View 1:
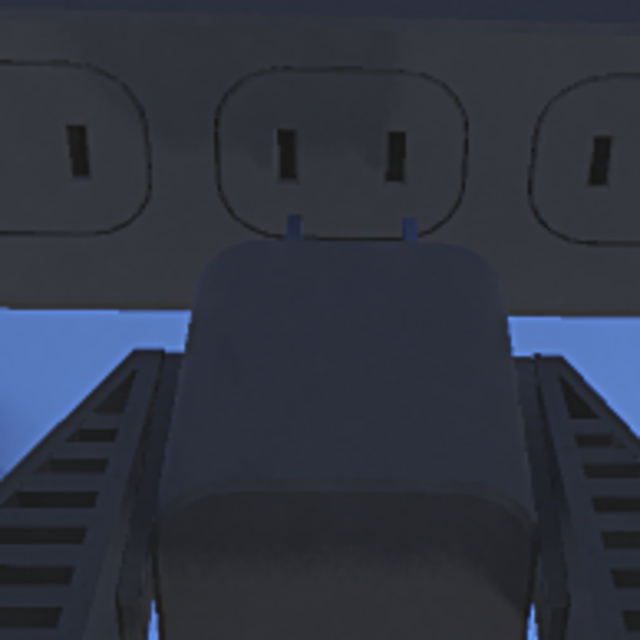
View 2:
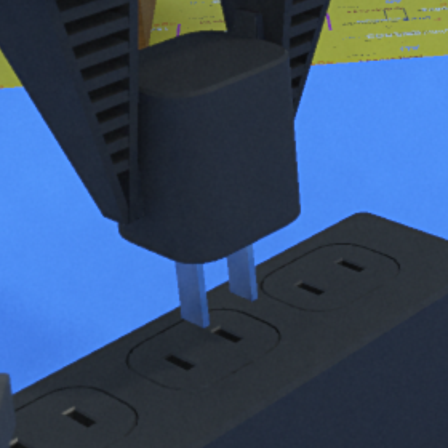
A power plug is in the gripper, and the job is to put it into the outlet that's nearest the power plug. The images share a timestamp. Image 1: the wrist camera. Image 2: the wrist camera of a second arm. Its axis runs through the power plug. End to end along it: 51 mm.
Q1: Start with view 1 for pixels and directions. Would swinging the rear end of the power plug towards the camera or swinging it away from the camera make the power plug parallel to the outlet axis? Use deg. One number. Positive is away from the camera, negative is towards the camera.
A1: 0
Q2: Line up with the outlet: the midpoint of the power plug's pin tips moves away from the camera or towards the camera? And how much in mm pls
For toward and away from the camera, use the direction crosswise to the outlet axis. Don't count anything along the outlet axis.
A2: Towards, 4.6 mm
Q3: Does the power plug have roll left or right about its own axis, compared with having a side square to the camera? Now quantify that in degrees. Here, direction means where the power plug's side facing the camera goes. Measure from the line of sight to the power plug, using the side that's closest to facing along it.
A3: 0 deg
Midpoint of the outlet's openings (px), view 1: (341, 158)
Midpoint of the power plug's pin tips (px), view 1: (351, 237)
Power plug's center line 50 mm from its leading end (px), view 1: (344, 592)
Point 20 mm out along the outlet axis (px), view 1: (338, 258)
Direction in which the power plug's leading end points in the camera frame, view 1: [-0.03, -0.54, 0.84]
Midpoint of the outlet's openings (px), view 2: (203, 347)
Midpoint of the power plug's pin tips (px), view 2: (220, 309)
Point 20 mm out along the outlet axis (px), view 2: (193, 258)
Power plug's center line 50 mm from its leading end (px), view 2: (194, 66)
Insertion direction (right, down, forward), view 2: [0.04, 0.90, 0.43]
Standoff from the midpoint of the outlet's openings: 9.6 mm
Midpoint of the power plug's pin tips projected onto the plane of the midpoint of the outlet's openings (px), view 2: (224, 351)
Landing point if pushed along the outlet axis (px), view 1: (352, 191)
